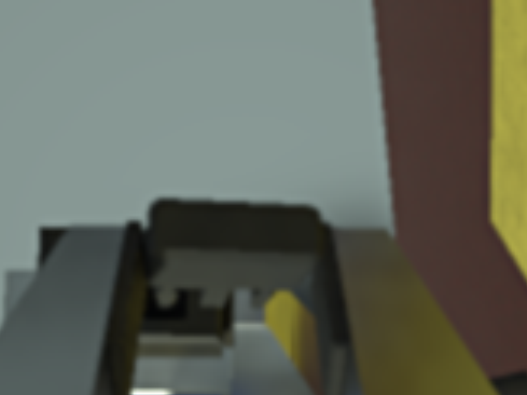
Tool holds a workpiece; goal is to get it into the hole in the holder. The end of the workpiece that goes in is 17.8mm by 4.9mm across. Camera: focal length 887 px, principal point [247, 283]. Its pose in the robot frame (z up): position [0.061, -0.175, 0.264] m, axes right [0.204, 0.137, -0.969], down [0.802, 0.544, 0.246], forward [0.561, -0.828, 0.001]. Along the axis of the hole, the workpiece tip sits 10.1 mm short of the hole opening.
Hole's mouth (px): [132, 302]
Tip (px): [211, 292]
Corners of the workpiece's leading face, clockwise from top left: [160, 275], [262, 278], [262, 308], [159, 305]
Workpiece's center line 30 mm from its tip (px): [235, 231]
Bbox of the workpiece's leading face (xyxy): [159, 275, 262, 308]
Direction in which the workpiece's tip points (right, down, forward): [-0.14, 0.26, 0.96]
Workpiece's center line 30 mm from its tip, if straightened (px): [207, 244]
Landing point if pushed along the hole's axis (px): [212, 303]
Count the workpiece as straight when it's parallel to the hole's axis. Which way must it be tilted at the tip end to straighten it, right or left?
right
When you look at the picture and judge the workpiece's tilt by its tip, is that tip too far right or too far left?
The tip is too far left.
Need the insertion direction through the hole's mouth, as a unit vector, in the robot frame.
[0.71, -0.70, 0.08]
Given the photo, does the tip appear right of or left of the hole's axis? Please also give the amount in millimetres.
Right, 13.3 mm
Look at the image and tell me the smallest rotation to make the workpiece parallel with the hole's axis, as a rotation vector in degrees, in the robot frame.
[5, 5, -1]
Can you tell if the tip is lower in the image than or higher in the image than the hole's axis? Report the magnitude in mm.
Lower, 0.1 mm
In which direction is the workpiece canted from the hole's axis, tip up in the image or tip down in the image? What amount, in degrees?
Down, 3 deg
